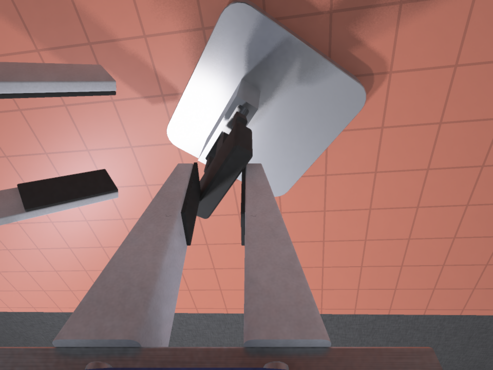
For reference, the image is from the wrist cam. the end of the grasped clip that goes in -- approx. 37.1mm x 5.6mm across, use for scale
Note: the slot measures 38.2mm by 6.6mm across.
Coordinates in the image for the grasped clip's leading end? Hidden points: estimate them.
(225, 139)
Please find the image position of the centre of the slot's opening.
(225, 136)
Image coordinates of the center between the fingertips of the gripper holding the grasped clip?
(220, 177)
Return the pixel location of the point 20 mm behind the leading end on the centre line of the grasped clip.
(223, 160)
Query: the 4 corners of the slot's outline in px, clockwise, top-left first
(238, 103), (250, 110), (215, 164), (204, 159)
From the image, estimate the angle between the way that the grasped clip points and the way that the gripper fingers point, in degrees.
0
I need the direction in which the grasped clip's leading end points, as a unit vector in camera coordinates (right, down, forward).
[0.00, -0.61, 0.79]
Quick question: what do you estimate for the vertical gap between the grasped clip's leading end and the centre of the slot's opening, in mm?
2.5
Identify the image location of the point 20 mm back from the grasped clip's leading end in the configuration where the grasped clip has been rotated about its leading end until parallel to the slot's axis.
(219, 159)
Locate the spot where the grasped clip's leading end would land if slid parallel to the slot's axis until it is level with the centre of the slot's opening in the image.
(226, 137)
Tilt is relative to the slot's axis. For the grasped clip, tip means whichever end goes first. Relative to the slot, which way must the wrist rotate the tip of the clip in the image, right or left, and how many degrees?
Right, 5 degrees
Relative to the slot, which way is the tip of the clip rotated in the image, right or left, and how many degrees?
Left, 5 degrees
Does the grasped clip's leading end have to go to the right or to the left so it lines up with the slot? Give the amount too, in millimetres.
0.2 mm left
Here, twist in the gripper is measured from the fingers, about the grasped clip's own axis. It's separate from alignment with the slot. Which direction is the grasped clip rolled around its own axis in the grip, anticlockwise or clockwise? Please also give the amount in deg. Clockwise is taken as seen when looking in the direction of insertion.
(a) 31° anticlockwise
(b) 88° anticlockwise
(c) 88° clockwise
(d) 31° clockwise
d
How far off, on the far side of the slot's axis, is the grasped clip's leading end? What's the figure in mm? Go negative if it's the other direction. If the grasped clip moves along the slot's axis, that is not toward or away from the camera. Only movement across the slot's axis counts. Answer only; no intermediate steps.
0.4
